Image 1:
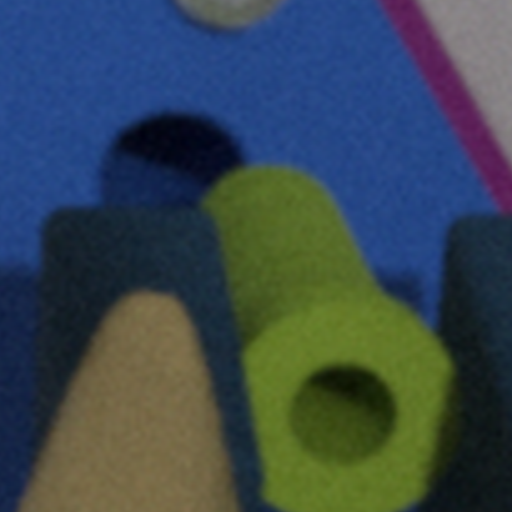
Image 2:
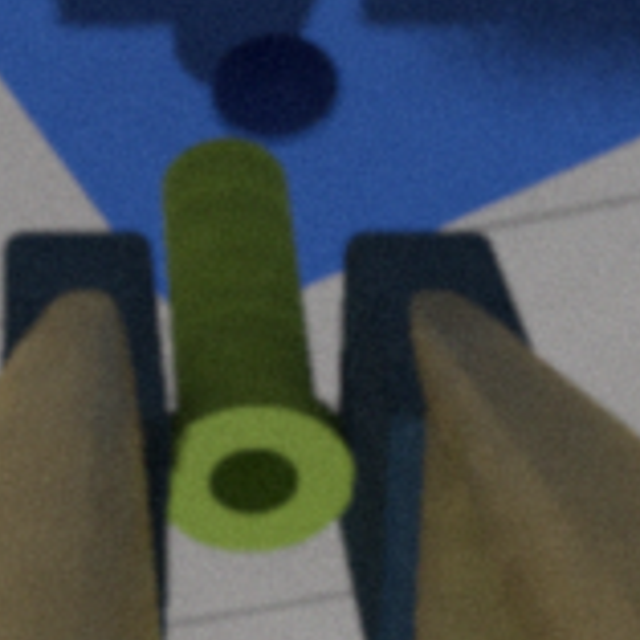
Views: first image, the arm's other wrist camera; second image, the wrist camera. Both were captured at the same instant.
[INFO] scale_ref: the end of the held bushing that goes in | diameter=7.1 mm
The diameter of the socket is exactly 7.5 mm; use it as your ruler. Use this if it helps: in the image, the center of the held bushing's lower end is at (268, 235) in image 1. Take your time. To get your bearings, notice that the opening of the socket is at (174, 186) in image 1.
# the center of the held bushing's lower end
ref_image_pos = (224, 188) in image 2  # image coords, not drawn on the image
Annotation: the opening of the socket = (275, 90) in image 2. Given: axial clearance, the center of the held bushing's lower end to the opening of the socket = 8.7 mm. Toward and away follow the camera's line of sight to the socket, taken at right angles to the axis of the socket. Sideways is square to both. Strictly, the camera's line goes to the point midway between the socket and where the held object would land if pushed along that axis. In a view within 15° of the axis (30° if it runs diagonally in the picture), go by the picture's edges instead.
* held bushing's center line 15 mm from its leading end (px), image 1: (315, 347)
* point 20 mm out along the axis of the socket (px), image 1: (219, 324)
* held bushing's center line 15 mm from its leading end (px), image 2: (242, 372)
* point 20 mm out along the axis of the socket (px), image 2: (308, 318)
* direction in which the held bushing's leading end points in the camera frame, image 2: [0.00, -0.52, 0.85]
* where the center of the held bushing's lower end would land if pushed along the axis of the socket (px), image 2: (214, 95)
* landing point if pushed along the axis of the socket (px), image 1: (245, 180)
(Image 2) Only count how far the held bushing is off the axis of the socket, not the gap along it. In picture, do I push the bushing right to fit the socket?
Yes
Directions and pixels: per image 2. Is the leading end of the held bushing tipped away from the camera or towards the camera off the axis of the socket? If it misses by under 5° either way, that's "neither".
neither
